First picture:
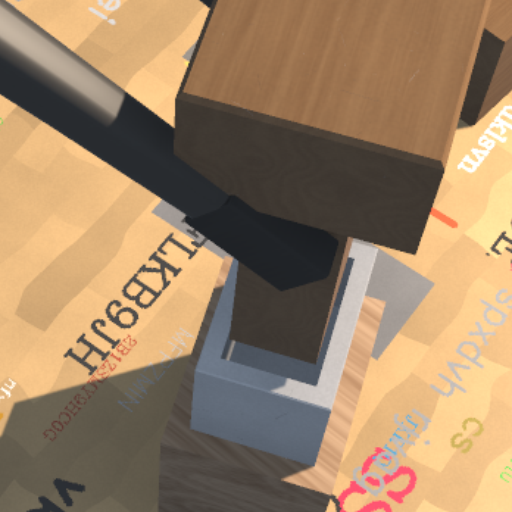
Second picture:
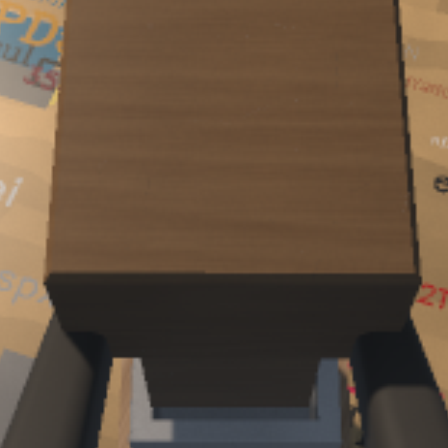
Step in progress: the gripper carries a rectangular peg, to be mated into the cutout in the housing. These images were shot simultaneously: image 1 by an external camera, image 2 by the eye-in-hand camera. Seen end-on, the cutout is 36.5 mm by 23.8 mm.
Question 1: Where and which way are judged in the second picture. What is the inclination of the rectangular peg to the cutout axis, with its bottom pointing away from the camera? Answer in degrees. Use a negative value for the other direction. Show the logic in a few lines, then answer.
If it were straight, the rectangular peg would be seen about 19° from end-on
It's seen about 18° from end-on
Its tail end leans 19 - 18 = 1° nearer to the camera, so its bottom points further from the camera
Answer: 1
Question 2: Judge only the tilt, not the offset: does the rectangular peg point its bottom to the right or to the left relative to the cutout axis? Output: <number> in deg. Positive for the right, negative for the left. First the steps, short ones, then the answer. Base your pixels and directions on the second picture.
Bottom at (229, 359)
50 mm back along its center line: (230, 269)
If it were straight, that would be at (229, 268)
The difference has a component of 1.4 px to the right
At about 5.65 px/mm, that's 1.4 / 5.65 = 0.2 mm
Its tail end leans asin(0.2 / 50) = 0° that way
Answer: 0
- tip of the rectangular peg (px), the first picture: (291, 291)
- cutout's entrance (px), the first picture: (288, 307)
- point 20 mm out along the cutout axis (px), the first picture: (296, 268)
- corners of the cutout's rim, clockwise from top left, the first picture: (262, 232), (354, 258), (316, 386), (220, 358)
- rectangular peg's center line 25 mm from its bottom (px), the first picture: (301, 239)
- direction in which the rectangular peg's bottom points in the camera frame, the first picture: [0.01, 0.46, 0.89]
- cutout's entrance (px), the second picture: (235, 367)
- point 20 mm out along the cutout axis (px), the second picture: (235, 337)
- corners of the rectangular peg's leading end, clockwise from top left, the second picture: (153, 314), (305, 314), (308, 407), (150, 407)
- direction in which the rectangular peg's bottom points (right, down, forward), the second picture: [0.00, 0.43, 0.90]
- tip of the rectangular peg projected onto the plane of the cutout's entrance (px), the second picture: (229, 368)
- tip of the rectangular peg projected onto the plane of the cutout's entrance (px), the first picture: (289, 303)
